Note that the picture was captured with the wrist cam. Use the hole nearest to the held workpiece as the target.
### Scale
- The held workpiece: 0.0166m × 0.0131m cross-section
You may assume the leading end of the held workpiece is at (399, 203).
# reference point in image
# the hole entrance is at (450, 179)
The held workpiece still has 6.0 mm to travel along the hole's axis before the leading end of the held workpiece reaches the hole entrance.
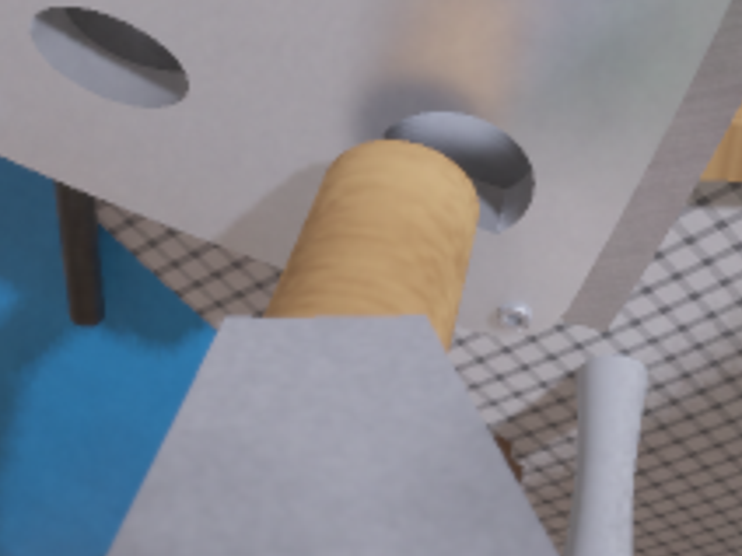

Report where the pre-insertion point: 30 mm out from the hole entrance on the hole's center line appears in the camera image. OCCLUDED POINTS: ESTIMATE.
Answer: (393, 394)

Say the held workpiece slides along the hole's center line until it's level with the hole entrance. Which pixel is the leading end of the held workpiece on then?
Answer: (410, 168)

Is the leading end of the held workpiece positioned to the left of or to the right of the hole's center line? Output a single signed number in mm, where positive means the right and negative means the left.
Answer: -5

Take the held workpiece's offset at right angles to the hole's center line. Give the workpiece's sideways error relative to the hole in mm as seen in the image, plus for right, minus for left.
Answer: -5 mm

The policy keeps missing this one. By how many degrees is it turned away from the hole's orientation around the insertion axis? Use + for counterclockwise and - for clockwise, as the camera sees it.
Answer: 12.8°
